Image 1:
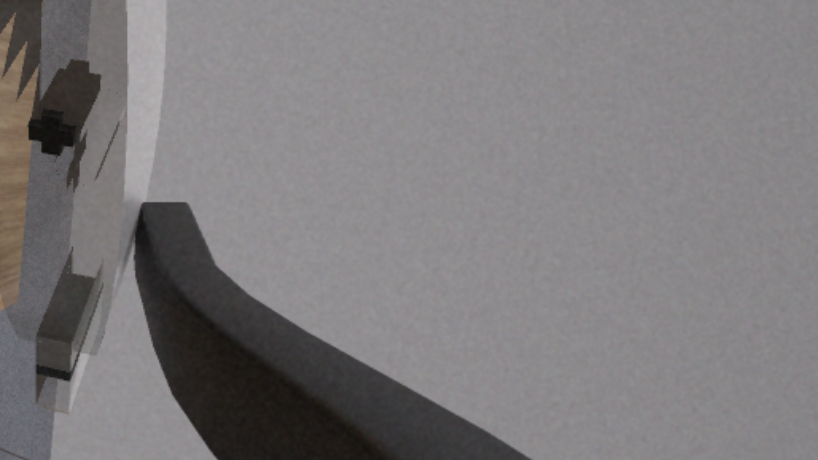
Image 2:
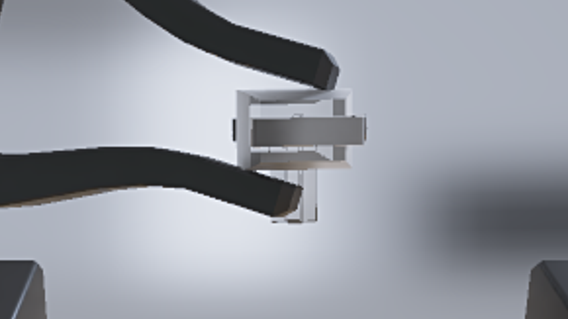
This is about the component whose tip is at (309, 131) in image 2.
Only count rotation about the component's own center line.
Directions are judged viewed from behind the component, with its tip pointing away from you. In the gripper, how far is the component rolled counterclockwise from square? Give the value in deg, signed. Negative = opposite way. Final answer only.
-18

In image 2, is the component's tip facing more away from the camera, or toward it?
toward
